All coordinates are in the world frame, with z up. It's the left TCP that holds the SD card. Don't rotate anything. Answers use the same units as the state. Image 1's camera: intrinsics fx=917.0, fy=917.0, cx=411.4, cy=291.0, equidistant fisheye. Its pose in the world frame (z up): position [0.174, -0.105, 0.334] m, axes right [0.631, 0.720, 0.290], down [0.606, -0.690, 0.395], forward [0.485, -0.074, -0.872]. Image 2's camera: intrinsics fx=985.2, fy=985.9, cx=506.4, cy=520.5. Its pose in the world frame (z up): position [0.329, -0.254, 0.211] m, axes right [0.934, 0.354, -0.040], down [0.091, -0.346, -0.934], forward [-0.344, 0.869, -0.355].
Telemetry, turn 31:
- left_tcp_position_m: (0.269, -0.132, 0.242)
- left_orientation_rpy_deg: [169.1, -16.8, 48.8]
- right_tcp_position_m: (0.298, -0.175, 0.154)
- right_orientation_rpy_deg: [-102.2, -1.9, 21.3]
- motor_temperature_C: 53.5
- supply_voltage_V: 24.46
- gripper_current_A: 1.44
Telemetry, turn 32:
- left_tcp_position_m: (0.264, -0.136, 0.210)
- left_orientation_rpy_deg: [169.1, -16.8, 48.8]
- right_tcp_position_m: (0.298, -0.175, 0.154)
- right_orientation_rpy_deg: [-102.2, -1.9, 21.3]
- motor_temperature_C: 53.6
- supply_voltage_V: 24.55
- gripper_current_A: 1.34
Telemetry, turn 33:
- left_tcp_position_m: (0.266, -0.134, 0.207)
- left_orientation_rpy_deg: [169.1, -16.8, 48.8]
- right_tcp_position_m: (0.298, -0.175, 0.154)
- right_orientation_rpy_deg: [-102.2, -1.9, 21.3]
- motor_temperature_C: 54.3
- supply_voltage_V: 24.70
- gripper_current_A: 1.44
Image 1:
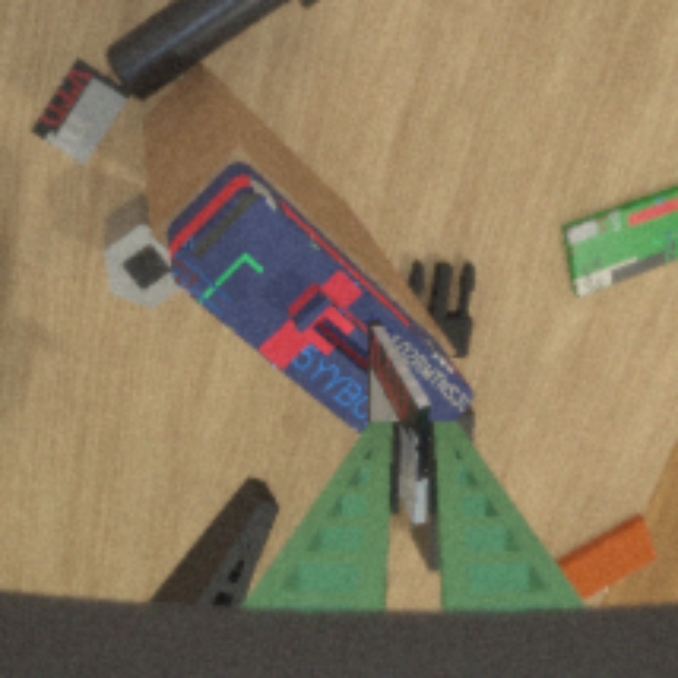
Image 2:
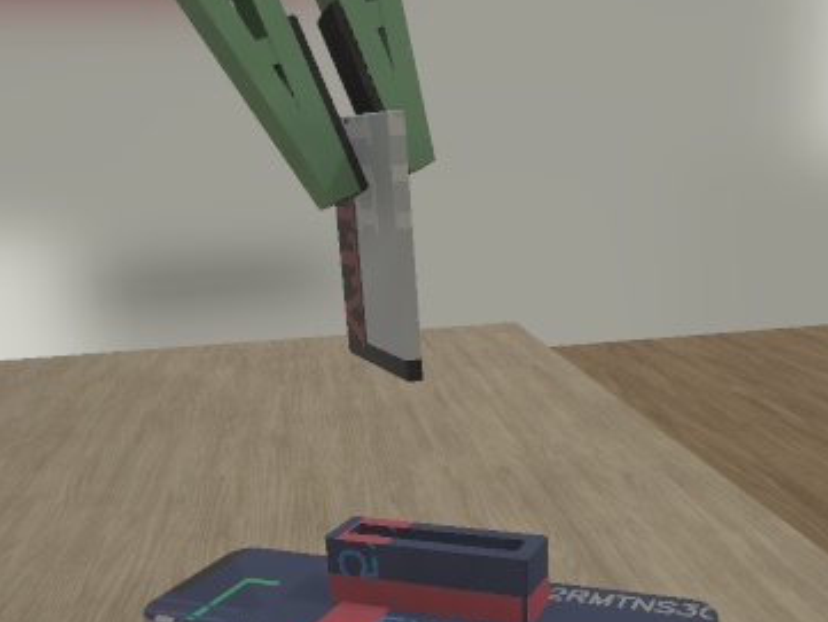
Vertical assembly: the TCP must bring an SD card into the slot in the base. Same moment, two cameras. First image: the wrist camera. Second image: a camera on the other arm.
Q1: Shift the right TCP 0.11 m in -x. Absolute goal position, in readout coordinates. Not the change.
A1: (0.188, -0.175, 0.154)

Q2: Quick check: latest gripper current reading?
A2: 1.44 A
